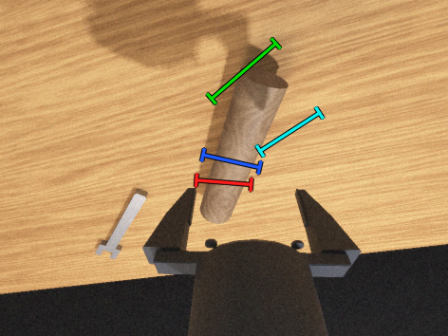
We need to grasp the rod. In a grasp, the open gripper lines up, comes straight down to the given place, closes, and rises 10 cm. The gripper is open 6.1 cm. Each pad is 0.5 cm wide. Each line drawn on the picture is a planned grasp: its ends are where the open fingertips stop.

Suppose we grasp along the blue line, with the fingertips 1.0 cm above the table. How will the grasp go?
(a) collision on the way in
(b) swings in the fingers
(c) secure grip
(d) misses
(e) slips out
c
